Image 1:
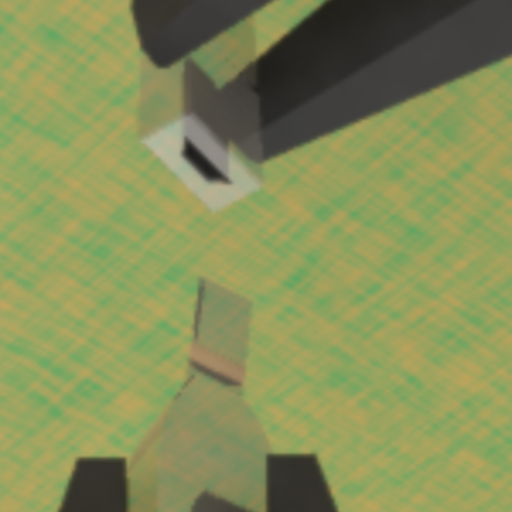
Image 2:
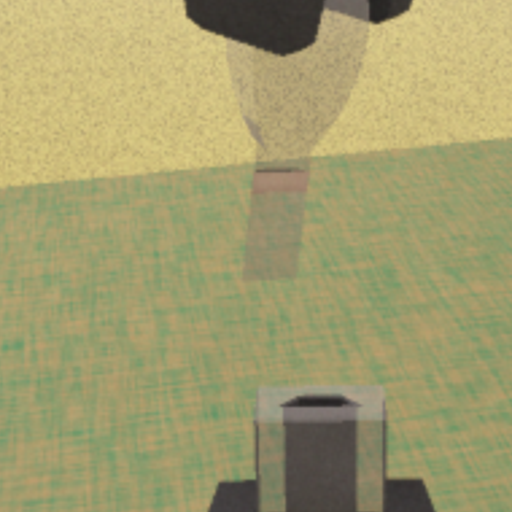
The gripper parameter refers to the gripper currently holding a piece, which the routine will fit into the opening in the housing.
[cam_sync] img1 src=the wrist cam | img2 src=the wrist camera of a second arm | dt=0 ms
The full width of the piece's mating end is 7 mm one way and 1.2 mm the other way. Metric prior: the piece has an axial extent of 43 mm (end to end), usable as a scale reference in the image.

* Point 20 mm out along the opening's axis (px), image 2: [319, 248]
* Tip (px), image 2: [267, 278]
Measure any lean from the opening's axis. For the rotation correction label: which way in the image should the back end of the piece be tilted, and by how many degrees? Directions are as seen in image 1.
Right, 6°
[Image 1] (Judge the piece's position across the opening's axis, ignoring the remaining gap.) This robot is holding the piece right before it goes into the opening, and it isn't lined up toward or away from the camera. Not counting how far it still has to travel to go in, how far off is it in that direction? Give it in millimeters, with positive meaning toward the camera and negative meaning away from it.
-5.9 mm
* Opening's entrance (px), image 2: [320, 400]
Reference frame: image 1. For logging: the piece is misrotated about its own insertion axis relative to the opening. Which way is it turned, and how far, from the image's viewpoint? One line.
counterclockwise 25 degrees
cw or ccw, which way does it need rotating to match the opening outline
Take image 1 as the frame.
cw
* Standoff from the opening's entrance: 15.6 mm
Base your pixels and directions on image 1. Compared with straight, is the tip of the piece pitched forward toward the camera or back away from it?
The tip is pitched back away from the camera.
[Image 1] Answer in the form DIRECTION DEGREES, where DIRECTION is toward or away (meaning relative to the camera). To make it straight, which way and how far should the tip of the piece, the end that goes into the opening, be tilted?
toward 5
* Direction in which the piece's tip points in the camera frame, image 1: [0.09, -0.52, 0.85]
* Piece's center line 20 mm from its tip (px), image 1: [208, 419]
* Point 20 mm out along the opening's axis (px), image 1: [203, 284]
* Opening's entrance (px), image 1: [201, 164]
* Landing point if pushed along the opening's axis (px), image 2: [269, 395]
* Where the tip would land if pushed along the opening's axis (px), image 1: [221, 198]
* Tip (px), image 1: [224, 291]
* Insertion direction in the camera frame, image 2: [0.01, 0.95, 0.31]
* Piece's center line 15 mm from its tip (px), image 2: [281, 157]
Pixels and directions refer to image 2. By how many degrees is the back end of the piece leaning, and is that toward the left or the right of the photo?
8°, toward the right.
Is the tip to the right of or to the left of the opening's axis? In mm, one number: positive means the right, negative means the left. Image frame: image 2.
-6.1
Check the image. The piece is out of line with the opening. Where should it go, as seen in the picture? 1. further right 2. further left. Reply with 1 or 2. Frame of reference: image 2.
1
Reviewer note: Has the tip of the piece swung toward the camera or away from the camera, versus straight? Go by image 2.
The tip has swung 2° toward the camera.
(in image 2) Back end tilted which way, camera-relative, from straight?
Away from the camera.
